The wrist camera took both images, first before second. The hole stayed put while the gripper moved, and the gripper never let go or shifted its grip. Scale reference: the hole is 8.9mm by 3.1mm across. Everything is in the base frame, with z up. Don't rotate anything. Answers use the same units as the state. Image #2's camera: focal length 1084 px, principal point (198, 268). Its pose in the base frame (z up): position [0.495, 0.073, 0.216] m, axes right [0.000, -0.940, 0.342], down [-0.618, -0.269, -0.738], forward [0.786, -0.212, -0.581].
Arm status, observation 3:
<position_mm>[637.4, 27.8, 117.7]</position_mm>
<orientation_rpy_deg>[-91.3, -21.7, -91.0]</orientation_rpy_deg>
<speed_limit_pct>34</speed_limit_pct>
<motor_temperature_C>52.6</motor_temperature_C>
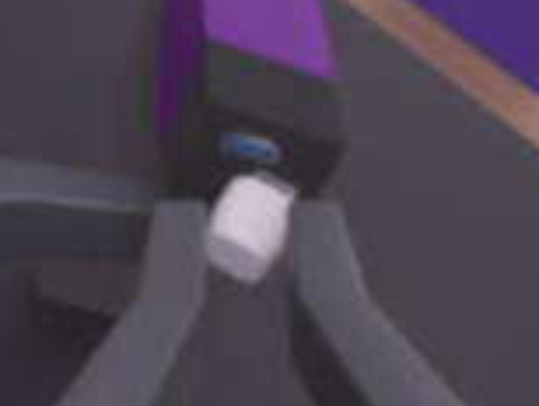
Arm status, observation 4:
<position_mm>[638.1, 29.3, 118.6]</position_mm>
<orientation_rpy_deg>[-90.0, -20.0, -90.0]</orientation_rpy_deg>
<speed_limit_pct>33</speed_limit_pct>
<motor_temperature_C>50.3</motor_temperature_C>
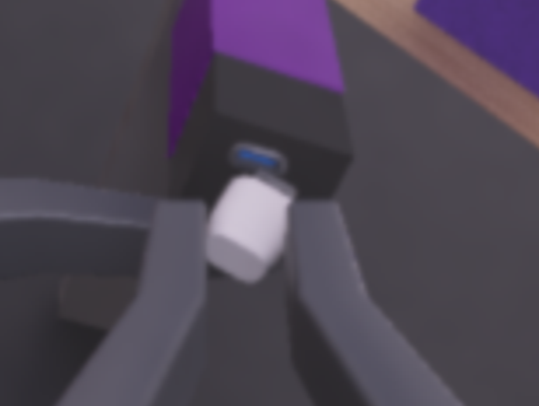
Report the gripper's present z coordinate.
118.6 mm

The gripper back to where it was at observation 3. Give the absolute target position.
[637.4, 27.8, 117.7]

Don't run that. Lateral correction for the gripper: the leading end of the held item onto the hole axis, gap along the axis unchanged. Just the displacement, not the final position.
[0.0, 3.7, 1.3]

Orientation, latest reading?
[-90.0, -20.0, -90.0]
